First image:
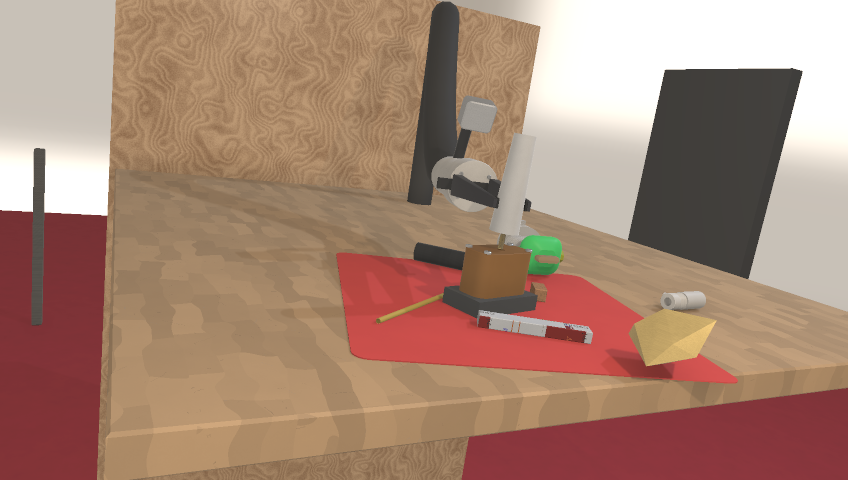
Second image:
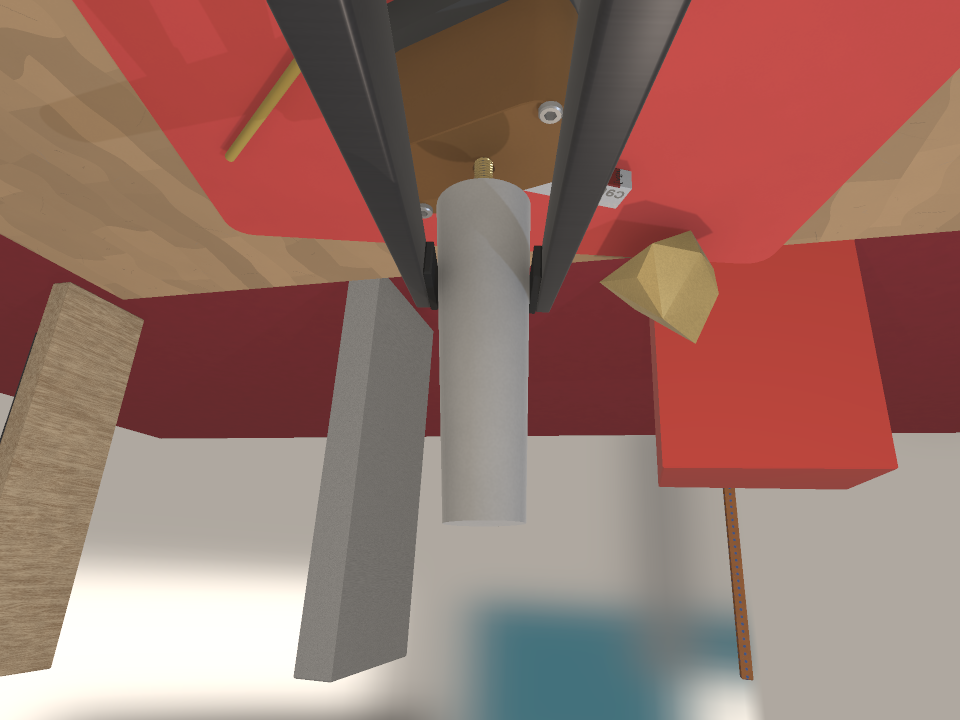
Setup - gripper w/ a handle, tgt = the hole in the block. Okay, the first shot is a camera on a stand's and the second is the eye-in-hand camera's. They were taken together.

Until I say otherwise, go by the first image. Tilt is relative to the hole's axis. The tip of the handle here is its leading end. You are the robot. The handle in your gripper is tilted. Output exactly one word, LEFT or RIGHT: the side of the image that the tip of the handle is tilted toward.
LEFT

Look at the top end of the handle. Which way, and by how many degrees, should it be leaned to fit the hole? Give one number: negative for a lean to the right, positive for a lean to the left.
+3°

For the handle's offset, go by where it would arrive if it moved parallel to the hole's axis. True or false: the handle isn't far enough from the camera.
False

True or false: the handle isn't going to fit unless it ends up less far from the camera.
True

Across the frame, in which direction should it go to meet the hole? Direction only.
right

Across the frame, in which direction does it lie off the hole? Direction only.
left
